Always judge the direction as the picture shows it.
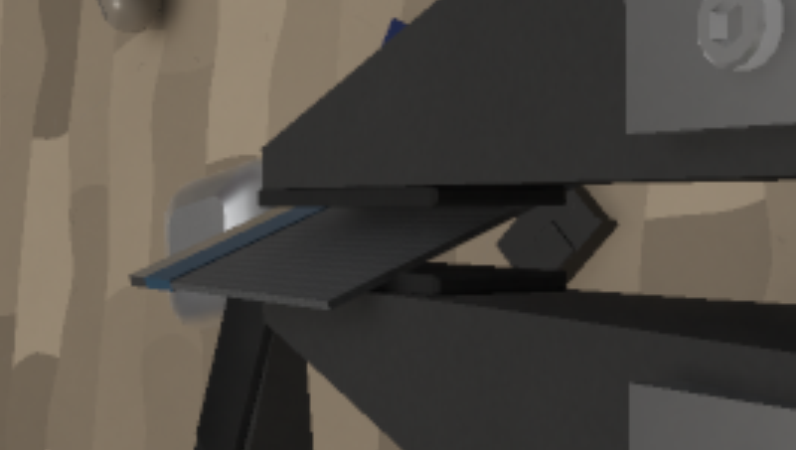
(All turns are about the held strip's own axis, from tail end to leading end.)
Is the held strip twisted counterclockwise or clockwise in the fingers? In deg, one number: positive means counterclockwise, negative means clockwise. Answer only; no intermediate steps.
22

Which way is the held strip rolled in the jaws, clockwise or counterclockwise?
counterclockwise
